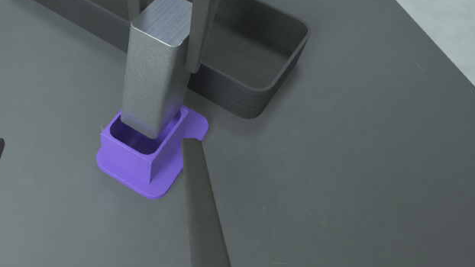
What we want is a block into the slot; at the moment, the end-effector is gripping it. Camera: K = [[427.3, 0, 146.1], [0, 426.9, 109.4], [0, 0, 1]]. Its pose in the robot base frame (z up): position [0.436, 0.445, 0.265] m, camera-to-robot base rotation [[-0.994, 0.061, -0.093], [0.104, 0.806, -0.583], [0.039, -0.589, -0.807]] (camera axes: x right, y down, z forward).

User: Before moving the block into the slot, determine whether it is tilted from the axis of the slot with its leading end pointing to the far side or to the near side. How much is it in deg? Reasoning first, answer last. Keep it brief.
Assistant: If it were straight, the block would be seen about 36° from end-on
It's seen about 39° from end-on
Its top leans 39 - 36 = 3° to the far side, so its leading end points to the near side
Final answer: near side, 3°
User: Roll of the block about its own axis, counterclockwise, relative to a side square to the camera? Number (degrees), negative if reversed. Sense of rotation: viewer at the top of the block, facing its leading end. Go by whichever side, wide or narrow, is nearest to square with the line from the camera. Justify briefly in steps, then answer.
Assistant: Across its leading end, its midline runs from (133, 101) to (169, 122)
Square to the camera, that would run from (130, 107) to (172, 116)
So it's rolled about 23° clockwise
Final answer: -23
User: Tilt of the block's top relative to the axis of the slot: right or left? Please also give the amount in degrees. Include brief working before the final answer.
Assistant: Leading end at (151, 112)
50 mm back along its center line: (162, 57)
If it were straight, that would be at (155, 59)
The difference has a component of 6.5 px right
At about 1.78 px/mm, that's 6.5 / 1.78 = 3.7 mm
Its top leans asin(3.7 / 50) = 4° that way, so its leading end points left
Final answer: right, 4°
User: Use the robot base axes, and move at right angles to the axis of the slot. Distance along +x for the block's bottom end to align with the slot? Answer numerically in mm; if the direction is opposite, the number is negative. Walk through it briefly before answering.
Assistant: Move right ≈ -3.1 mm, along [-0.99, 0.17, 0.00]
Move to the far side ≈ -6.0 mm, along [-0.17, -0.99, 0.00]
x: -3.1 × -0.99 + -6.0 × -0.17 = 4.1 mm
Final answer: 4.1
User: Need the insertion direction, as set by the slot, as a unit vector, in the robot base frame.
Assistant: [0.00, 0.00, -1.00]
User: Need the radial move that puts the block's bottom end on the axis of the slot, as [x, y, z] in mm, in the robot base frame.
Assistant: [4.1, 5.4, 0.0]
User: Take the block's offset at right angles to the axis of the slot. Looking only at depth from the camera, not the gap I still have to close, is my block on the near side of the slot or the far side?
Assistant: It's on the far side.
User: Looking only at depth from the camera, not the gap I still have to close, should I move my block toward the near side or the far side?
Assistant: Toward the near side.
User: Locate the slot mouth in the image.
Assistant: (146, 121)
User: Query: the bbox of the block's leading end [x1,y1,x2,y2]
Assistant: [117, 85, 183, 141]
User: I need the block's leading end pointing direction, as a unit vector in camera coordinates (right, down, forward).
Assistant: [-0.11, 0.62, 0.77]
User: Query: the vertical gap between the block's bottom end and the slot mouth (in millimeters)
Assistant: 3.1 mm
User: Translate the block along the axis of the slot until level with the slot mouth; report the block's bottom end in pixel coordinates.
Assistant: (151, 114)
